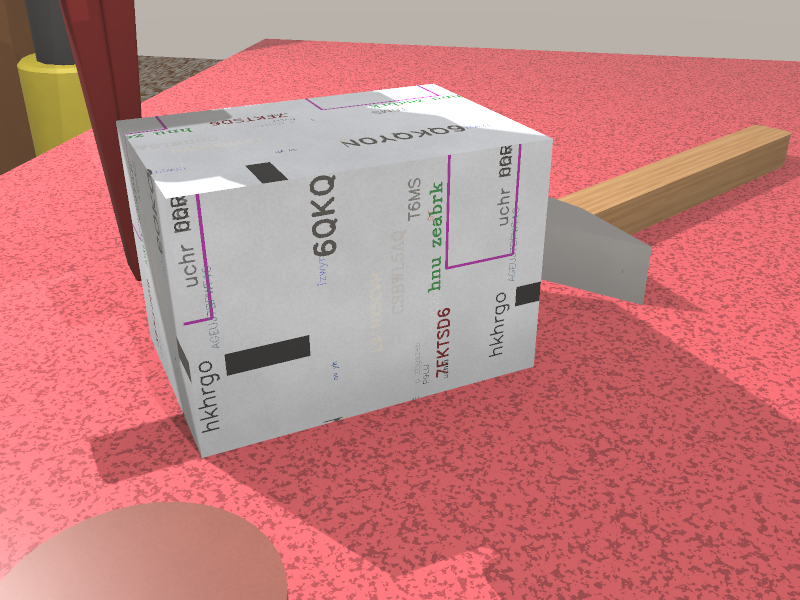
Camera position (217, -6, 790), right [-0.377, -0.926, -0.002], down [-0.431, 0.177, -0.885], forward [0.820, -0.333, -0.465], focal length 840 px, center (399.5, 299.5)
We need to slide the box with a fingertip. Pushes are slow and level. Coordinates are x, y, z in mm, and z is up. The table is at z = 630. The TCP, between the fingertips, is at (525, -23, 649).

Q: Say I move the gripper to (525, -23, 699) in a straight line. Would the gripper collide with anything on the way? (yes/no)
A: no
